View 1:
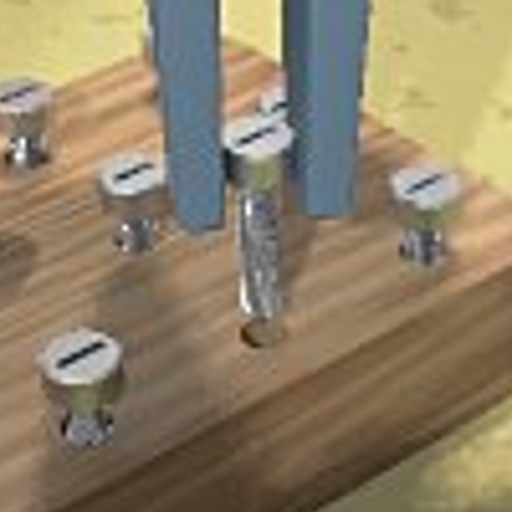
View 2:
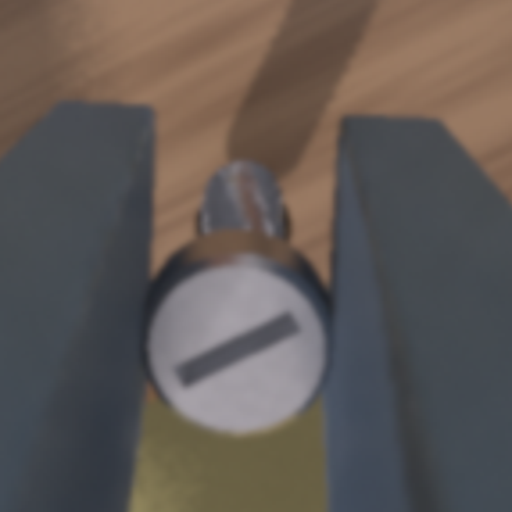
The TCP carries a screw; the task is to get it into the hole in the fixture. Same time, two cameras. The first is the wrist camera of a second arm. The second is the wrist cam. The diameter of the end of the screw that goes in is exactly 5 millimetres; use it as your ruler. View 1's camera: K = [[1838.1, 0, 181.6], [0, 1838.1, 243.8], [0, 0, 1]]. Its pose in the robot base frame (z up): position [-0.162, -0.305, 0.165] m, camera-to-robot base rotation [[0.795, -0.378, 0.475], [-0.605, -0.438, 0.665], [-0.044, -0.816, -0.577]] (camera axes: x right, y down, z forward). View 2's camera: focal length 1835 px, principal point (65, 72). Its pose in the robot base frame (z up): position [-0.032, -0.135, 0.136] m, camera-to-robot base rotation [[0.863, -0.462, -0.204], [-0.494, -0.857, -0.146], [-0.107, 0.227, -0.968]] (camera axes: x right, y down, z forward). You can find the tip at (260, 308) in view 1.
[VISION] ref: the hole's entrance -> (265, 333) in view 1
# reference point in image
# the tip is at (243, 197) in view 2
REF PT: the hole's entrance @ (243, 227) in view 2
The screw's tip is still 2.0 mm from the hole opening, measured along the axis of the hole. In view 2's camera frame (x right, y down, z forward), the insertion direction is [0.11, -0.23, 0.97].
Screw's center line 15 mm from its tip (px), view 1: (258, 207)
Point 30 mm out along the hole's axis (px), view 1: (260, 126)
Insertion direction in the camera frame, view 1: [0.04, 0.82, 0.58]
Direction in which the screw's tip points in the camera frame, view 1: [0.04, 0.82, 0.58]
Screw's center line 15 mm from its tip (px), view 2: (239, 279)
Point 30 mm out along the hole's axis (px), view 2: (234, 423)
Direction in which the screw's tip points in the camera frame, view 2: [0.11, -0.23, 0.97]
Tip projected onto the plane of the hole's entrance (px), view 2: (243, 188)
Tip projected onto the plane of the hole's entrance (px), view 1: (261, 321)
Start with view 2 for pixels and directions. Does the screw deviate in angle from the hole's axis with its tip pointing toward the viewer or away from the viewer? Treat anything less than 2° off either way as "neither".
neither
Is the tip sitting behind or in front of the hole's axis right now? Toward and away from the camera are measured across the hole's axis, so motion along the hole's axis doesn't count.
In front
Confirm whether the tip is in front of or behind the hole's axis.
In front
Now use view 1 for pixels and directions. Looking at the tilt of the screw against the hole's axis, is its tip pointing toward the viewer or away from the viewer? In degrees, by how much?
0°
